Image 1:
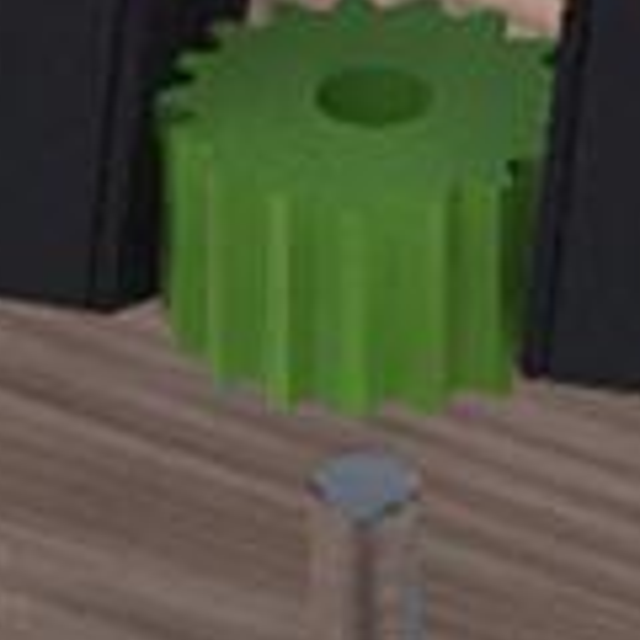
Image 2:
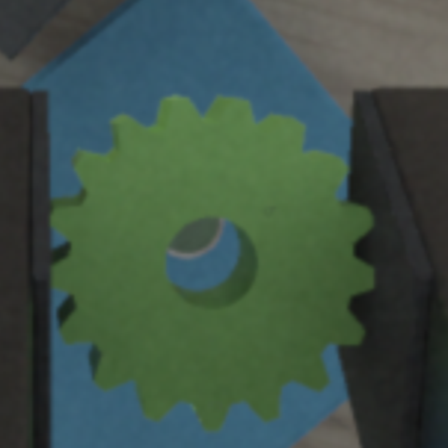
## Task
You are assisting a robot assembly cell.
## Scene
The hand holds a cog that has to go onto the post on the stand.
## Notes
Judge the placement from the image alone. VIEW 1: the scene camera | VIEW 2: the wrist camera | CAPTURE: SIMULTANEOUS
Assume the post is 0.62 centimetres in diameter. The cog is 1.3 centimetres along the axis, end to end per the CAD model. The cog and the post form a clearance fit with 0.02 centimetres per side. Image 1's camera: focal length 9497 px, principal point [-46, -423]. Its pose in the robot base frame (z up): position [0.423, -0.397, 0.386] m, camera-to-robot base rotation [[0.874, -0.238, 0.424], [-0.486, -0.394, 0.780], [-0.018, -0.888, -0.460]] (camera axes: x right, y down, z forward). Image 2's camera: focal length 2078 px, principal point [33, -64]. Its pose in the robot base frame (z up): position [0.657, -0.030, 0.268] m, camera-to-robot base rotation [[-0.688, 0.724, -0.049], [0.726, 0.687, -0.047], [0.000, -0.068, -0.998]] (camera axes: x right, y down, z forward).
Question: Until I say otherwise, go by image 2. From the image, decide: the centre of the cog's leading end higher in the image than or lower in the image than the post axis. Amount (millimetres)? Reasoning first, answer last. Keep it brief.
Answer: Leading end at [196, 247], post at [186, 220]
Gap along the axis ≈ 10.8 mm
Pushed straight on, it lands at [186, 236]
Its miss has a component of 16.2 px down in the image
Scale that way ≈ 12.16 px/mm
Offset = 16.2 / 12.16 = 1.3 mm
Answer: 1.3 mm lower
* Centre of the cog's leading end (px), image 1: [373, 304]
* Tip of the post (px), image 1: [366, 480]
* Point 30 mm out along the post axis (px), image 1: [367, 16]
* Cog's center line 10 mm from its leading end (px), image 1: [373, 150]
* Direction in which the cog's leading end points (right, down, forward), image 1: [0.02, 0.89, 0.46]
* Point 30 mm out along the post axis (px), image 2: [219, 251]
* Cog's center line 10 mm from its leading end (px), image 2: [207, 258]
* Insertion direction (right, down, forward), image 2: [0.00, 0.07, 1.00]
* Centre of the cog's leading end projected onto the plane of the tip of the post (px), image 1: [372, 468]
